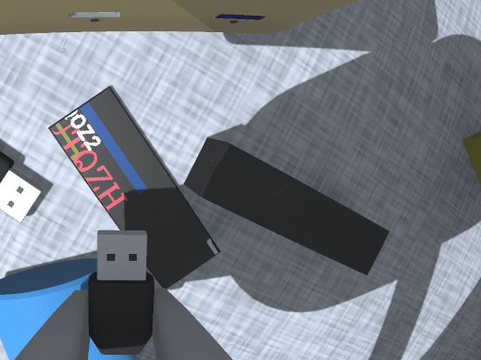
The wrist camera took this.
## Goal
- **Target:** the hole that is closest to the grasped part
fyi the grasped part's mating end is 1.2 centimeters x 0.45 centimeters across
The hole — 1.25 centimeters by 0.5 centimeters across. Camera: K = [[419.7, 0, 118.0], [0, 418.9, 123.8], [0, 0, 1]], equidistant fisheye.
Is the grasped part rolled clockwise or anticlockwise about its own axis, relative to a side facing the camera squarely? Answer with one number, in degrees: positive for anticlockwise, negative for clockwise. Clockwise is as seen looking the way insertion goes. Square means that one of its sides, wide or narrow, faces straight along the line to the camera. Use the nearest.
-1

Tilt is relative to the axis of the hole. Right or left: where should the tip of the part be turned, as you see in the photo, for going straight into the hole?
left

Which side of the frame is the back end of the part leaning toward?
Left

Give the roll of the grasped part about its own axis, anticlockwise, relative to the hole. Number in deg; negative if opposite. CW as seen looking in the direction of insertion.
4
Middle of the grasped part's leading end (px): [122, 232]
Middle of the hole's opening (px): [95, 14]
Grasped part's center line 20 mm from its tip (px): [120, 305]
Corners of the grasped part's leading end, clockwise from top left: [97, 229], [146, 230], [147, 235], [96, 234]
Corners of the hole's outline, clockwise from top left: [68, 12], [122, 12], [120, 16], [69, 17]
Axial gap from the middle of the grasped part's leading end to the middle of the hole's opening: 52.6 mm
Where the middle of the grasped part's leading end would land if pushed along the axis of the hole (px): [117, 14]
